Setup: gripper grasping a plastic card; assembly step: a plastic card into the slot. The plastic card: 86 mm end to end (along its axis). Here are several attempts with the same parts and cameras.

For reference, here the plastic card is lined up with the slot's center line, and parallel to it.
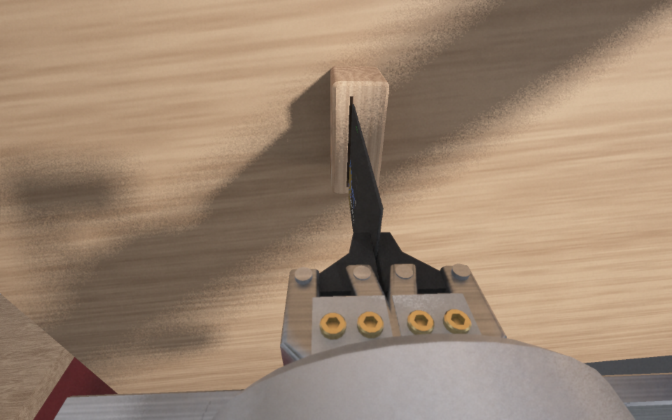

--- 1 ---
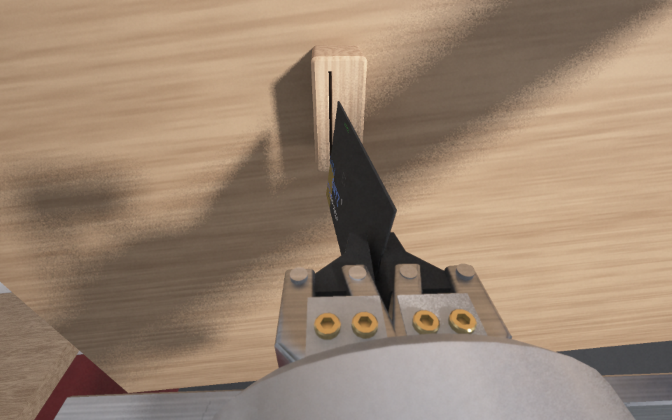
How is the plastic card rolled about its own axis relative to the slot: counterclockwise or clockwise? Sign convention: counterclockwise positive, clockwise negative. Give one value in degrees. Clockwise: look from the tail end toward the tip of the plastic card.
-7

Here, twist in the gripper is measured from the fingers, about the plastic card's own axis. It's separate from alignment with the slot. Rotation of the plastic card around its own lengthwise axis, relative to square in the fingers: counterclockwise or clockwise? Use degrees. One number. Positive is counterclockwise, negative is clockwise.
-6

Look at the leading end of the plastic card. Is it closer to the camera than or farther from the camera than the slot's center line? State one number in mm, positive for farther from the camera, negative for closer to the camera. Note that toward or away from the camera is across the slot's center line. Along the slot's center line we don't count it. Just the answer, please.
7.5

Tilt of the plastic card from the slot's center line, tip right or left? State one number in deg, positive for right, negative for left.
-7

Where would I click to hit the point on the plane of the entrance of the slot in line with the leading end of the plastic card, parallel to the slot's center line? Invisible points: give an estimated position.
[330, 135]

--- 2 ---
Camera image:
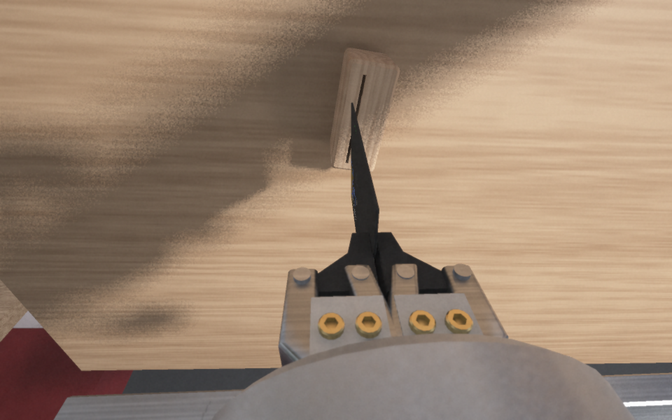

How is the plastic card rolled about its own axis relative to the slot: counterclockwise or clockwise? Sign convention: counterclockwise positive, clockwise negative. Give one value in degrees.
11

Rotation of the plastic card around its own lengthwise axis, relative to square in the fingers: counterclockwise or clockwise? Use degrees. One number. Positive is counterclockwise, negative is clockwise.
2

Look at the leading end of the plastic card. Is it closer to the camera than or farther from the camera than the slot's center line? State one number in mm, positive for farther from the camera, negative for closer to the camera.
4.4

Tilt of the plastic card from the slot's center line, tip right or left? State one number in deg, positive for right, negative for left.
0

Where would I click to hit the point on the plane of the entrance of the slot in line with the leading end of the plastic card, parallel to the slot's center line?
[347, 131]

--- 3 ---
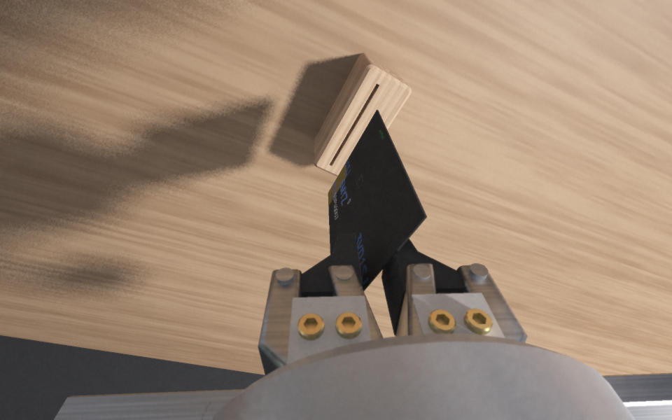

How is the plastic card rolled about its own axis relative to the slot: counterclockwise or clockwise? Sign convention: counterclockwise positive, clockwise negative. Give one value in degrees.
1

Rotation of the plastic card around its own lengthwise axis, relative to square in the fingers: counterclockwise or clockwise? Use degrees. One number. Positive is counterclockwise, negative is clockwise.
-27

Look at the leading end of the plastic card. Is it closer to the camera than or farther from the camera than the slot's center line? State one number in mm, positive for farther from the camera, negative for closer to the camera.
5.7

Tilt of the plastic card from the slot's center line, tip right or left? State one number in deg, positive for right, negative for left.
0

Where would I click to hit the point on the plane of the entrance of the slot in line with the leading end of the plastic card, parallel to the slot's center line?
[348, 138]

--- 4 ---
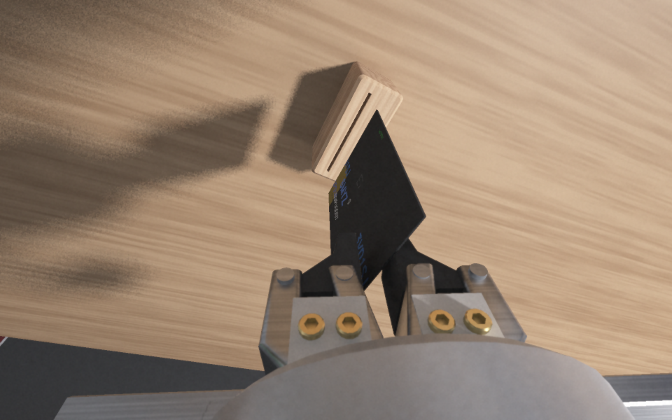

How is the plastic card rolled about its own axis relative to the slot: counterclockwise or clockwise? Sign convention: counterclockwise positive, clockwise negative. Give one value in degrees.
0

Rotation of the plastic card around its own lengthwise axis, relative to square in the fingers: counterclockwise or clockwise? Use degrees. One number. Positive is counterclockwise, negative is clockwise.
-26

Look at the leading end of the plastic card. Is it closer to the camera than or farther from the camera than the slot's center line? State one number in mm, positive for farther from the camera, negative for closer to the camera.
0.2

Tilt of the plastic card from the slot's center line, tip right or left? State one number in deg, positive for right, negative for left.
0

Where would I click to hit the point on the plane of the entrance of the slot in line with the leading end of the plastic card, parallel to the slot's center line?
[347, 135]

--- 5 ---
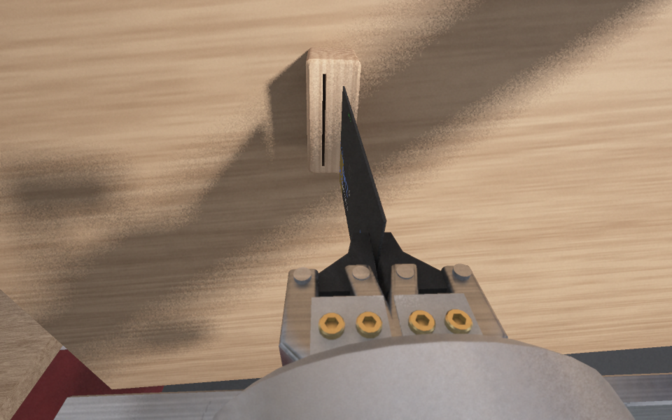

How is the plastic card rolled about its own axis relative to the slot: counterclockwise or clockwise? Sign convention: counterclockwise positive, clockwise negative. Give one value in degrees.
1

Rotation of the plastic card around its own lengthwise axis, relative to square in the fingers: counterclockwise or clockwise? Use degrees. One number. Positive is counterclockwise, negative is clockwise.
0

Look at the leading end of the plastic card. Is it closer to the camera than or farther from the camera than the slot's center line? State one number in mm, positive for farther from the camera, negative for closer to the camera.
-1.1

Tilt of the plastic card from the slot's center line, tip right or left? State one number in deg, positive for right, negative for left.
-3

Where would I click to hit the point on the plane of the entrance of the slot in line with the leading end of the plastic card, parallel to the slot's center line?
[339, 121]

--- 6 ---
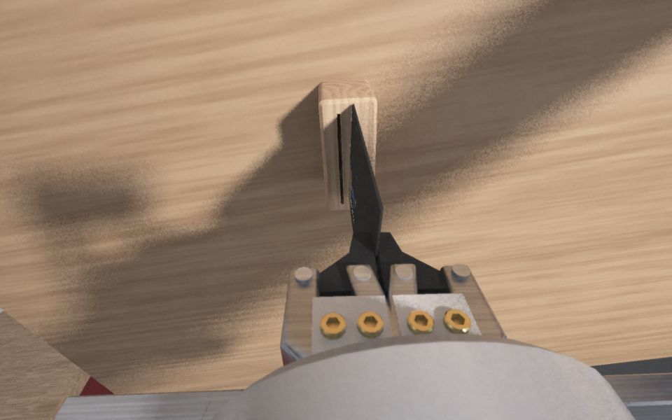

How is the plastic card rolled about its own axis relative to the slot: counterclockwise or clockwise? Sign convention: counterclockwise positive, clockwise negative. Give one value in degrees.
-3

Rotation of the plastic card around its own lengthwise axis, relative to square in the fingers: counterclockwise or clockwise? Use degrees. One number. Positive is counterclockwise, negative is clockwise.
0

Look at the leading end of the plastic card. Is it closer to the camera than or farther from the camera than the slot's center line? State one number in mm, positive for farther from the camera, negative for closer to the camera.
-4.8

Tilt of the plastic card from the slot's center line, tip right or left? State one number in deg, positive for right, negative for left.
0

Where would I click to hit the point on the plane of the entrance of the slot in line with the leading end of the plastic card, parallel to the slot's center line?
[350, 154]

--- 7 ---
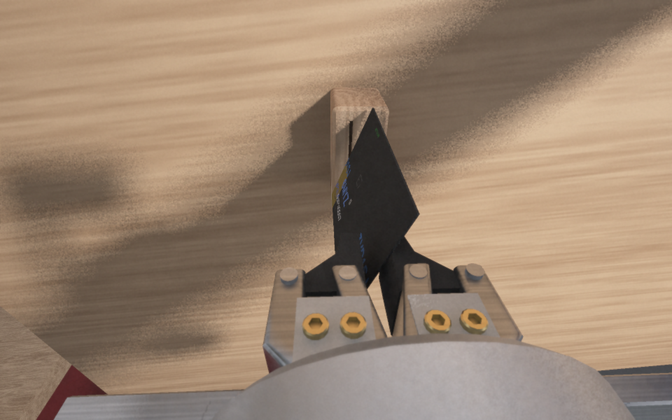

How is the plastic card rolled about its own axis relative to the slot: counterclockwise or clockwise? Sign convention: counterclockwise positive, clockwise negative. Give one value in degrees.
-21

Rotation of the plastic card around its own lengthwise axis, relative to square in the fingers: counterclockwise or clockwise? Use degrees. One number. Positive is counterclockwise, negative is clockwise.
-21

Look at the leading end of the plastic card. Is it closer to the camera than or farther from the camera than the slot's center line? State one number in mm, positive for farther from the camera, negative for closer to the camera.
-10.1

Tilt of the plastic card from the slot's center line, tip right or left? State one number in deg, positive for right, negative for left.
0

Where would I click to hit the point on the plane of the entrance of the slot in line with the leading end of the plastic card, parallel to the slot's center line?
[350, 151]
